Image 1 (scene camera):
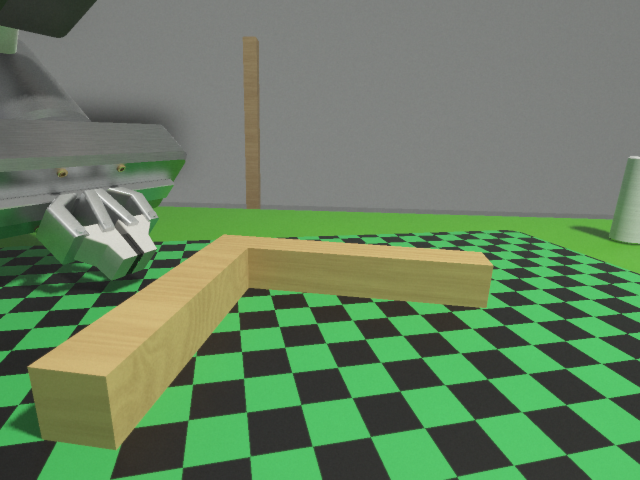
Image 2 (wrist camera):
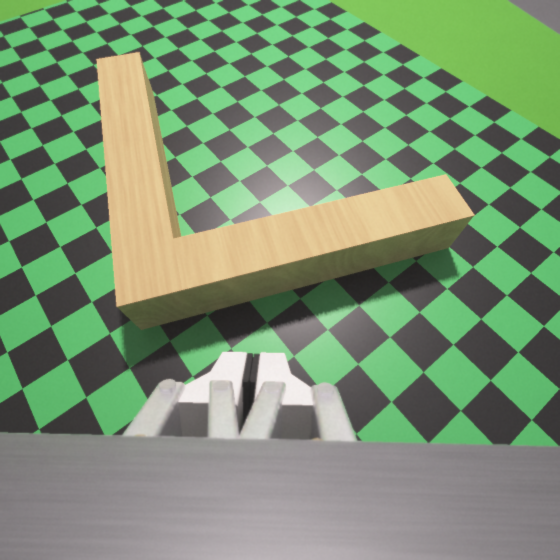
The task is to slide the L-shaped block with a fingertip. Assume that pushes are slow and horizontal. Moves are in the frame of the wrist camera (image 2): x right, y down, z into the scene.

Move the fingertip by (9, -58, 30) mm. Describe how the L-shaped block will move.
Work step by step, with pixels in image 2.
The push goes from (253, 375) to (280, 226).
In image 2, it goes mostly up.
The center of mass is at (213, 199). Projected to the push's height, it's at (212, 194).
The push's line passes right of the center of mass.
Pushing up, right of the center of mass, turns it counterclockwise.
Answer: It slides, and turns counterclockwise by about 10° (seen from above).

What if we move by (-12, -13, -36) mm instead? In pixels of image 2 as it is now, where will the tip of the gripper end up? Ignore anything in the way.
(195, 365)

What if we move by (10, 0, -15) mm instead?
(283, 389)
